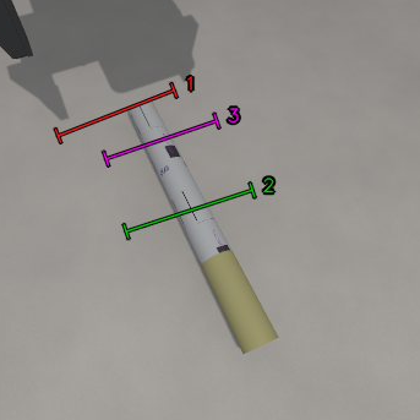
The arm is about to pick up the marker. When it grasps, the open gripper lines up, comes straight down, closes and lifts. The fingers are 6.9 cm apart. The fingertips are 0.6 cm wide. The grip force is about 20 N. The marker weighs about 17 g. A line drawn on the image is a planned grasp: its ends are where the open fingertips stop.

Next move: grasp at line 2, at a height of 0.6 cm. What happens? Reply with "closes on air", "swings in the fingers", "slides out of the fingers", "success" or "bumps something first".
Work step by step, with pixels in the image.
Open fingertips: (126, 231) and (252, 190)
Way in: clear.
The fingers overlap it by 1.0 cm from their tips.
Width at the pads: 1.5 cm
Once gripped, the pads press on it head-on.
Weight: about 17 g
Center of mass: (190, 206), 0.1 cm horizontally from the middle of where it's gripped
The pads can hold that.
Answer: success
